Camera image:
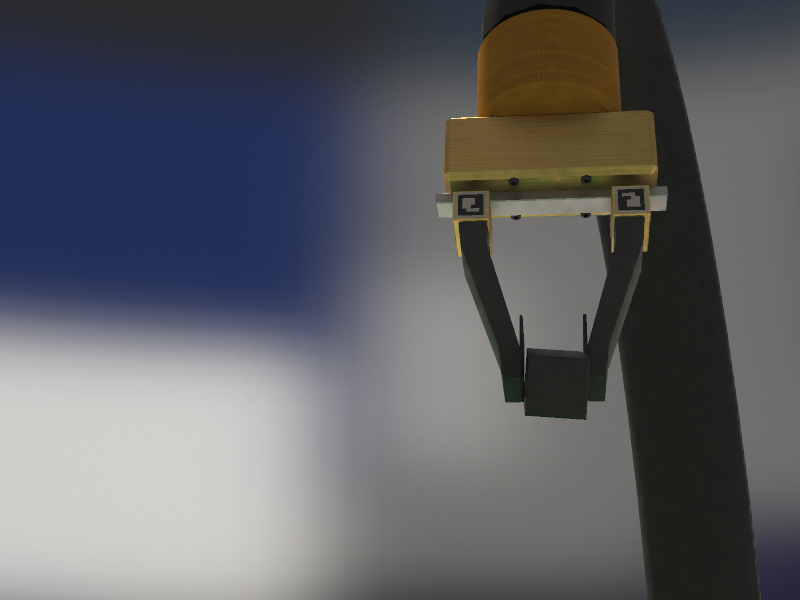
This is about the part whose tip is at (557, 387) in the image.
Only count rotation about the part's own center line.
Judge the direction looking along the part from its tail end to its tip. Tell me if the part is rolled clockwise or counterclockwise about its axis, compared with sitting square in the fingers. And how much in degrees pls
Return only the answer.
Counterclockwise, 5°
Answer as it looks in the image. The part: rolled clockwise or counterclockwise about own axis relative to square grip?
Clockwise
